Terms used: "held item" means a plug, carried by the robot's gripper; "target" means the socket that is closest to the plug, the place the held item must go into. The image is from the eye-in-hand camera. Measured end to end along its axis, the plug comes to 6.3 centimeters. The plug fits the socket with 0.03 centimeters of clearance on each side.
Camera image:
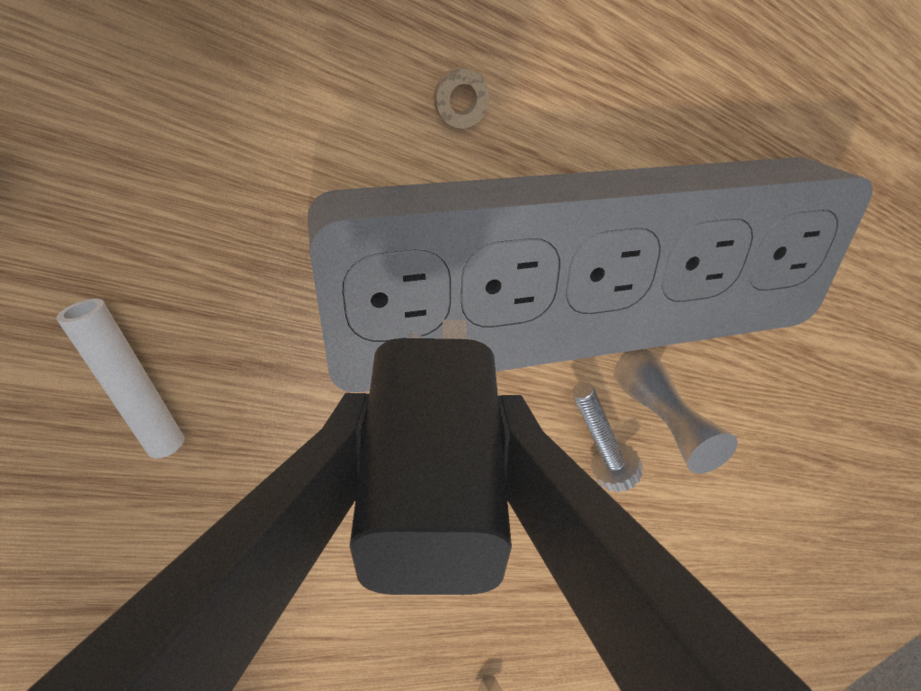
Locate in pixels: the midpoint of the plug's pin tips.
(435, 337)
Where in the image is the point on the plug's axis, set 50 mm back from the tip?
(431, 504)
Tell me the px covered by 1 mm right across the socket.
3.3
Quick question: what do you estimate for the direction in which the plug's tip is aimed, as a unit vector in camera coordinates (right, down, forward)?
[-0.01, -0.71, 0.70]
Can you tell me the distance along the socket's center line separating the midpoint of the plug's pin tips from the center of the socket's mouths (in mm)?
22.3 mm
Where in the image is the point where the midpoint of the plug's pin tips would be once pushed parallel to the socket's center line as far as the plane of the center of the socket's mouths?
(419, 299)
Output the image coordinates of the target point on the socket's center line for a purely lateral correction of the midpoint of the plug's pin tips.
(412, 337)
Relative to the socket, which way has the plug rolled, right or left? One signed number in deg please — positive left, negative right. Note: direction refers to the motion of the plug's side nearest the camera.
0.0
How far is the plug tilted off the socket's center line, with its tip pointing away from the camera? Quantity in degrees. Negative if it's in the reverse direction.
-6.8
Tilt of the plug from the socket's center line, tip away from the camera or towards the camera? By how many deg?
towards, 6.8°
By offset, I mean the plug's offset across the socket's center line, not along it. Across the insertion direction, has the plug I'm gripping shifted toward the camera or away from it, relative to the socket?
It has shifted away from the camera.
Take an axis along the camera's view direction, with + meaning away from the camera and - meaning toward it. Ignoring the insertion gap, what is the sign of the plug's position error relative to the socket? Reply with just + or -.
+
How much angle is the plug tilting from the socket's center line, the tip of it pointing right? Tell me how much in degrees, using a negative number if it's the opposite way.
16.0
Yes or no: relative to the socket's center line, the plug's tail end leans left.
yes
